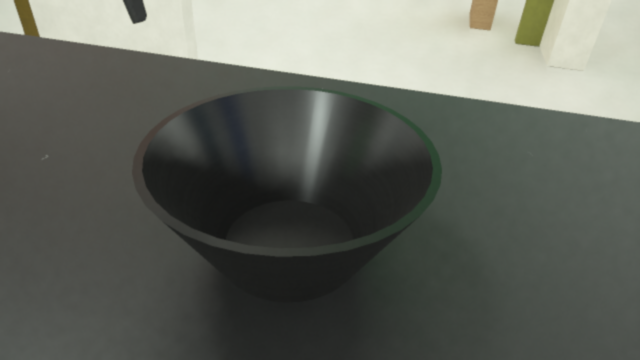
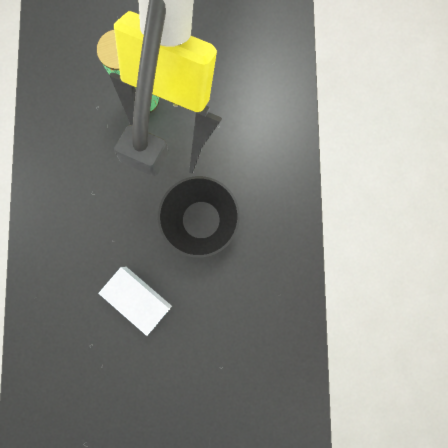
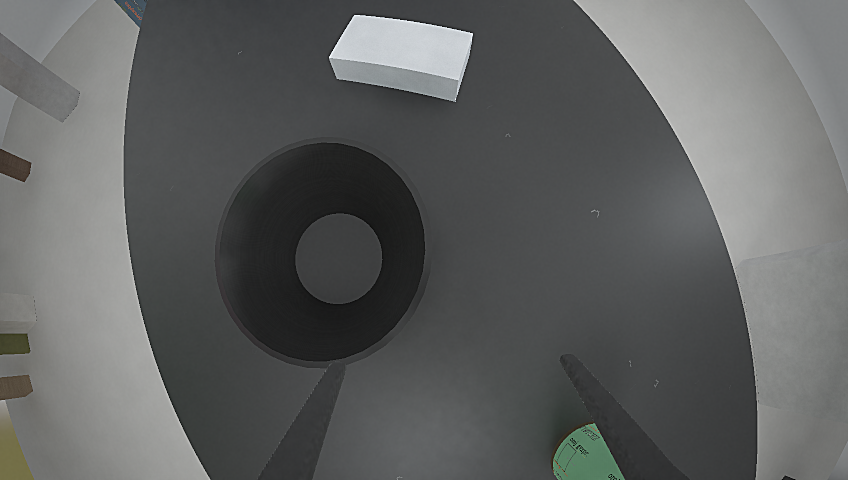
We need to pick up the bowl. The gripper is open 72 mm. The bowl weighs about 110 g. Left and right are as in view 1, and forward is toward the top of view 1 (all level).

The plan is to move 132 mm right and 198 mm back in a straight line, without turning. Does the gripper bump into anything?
No.
